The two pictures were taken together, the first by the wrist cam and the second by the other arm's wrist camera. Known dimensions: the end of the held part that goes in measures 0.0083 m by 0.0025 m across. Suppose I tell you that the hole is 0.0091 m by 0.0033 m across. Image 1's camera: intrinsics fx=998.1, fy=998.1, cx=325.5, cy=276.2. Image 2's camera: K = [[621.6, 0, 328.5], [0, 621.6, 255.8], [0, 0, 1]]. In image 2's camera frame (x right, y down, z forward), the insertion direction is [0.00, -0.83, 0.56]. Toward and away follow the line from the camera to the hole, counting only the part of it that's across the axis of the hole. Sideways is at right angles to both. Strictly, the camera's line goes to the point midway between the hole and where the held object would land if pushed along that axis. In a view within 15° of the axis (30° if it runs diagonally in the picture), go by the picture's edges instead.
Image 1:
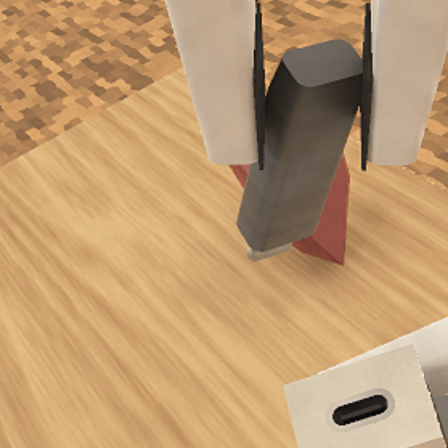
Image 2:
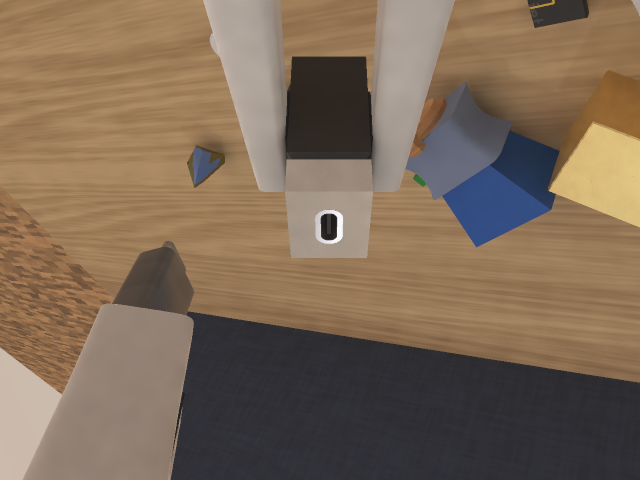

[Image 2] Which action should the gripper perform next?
Tilt the held part's tail end 4° to the right and 26° away from the viewer, pivoting on its tip. Twist it 17° clockwise, as seen from its tail end. Shift the held part 31 mm to the right and 12 mm toward the viewer. Then guide it straight in.

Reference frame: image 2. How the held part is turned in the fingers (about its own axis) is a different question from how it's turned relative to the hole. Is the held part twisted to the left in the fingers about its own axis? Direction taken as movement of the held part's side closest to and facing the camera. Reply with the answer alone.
yes
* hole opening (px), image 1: (360, 410)
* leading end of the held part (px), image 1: (268, 251)
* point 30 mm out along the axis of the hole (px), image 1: (317, 332)
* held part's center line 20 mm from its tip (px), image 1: (290, 177)
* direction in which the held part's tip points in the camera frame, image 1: [-0.21, 0.55, 0.81]
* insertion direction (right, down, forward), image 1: [0.22, 0.45, 0.86]
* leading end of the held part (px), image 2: (174, 257)
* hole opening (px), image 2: (329, 227)
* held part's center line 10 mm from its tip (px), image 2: (163, 283)
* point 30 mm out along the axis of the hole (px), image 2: (329, 366)
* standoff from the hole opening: 2 mm
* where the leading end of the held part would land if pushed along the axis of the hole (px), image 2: (176, 249)
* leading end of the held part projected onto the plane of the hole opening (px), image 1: (272, 256)
